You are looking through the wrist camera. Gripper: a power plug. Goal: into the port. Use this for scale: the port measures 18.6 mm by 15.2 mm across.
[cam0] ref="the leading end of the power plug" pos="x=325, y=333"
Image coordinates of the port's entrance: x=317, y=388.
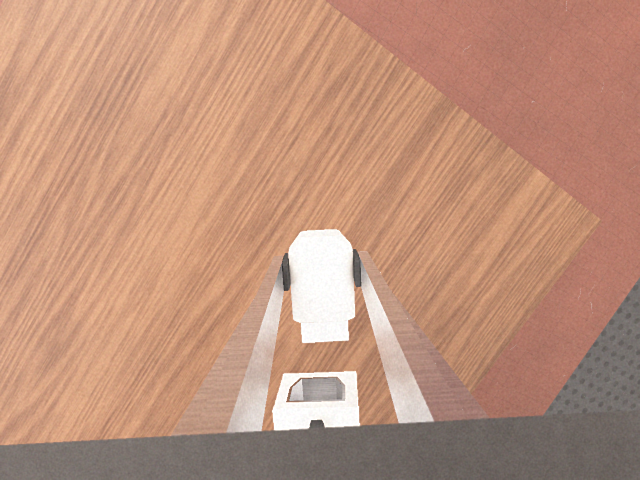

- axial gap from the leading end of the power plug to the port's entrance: 0.0121 m
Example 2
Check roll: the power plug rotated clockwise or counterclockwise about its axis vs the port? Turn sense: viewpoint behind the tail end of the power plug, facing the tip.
counterclockwise
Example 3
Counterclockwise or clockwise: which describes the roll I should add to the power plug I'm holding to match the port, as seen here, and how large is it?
Clockwise, 4°.
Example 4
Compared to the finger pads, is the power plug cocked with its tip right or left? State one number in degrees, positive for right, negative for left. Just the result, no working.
0
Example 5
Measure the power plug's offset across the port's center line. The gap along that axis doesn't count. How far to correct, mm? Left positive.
4.6 mm
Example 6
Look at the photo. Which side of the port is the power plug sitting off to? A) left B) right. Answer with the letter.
B
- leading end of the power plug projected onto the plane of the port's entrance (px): x=327, y=361
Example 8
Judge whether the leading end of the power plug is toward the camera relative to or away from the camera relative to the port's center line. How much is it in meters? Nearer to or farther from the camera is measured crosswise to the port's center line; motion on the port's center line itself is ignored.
away, 0.0212 m
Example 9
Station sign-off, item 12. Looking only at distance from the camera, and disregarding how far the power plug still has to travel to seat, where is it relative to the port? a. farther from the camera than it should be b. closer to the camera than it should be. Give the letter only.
a
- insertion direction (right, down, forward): [0.07, 0.98, 0.19]
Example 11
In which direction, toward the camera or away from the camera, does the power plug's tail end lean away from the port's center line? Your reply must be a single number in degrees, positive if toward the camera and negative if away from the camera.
2
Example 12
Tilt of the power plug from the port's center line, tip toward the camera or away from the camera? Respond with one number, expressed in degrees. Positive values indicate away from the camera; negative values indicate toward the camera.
2
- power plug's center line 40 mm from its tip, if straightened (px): x=318, y=237
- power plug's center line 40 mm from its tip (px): x=319, y=238
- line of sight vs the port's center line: 61 degrees
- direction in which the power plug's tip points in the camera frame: [0.05, 0.97, 0.23]
